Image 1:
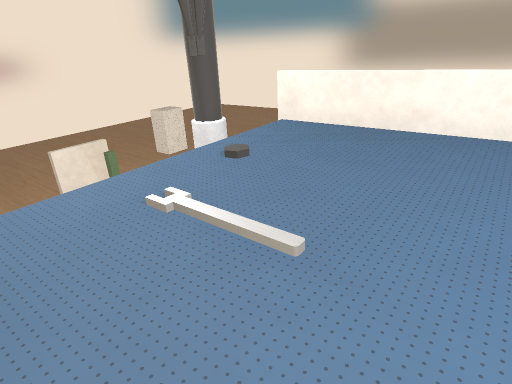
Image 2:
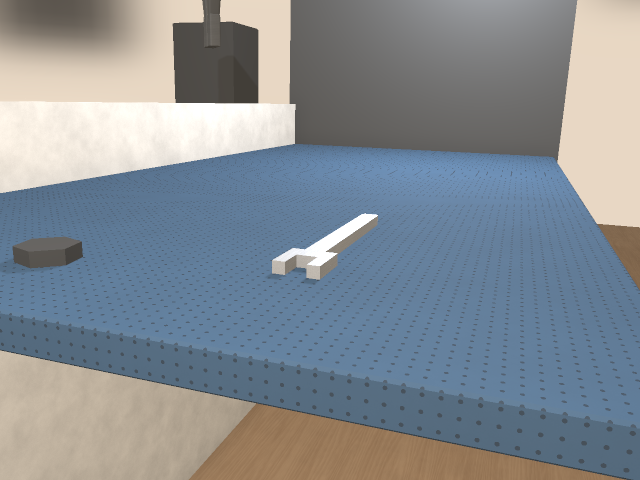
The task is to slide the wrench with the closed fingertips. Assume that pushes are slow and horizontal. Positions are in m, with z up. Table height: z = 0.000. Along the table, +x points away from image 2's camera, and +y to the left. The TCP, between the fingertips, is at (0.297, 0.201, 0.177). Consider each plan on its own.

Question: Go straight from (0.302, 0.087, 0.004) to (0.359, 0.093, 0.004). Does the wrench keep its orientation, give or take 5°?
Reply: Yes.

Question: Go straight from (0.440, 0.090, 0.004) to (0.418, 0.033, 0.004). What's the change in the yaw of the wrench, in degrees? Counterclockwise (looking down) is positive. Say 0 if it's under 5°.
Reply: -21

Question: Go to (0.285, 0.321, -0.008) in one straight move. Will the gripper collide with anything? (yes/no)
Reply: yes

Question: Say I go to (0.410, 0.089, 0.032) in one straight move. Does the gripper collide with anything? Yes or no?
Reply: No

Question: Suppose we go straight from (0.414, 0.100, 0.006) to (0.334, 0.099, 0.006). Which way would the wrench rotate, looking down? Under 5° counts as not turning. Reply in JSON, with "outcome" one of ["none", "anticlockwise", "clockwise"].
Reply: {"outcome": "none"}

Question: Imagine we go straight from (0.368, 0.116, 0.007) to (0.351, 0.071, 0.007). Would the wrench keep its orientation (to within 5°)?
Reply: No

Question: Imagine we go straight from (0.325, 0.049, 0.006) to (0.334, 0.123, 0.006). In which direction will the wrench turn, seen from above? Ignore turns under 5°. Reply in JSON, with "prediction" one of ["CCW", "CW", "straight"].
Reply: {"prediction": "CW"}

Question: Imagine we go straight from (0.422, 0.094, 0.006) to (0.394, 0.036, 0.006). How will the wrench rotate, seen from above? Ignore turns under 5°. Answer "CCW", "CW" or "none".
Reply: CW

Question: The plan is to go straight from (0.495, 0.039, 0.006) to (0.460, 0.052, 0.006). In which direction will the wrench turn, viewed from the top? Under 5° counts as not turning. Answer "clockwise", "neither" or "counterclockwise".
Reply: neither

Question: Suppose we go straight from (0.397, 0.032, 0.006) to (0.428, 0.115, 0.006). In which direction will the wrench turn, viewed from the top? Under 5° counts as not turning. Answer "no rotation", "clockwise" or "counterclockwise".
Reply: counterclockwise

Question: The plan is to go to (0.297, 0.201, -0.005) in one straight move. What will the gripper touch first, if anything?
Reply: The table

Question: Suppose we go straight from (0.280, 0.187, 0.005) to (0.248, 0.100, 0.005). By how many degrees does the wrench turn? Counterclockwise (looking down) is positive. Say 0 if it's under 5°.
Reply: 22

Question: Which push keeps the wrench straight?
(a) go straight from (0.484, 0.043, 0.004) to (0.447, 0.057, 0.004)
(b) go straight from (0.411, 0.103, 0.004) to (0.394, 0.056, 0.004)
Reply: (a)
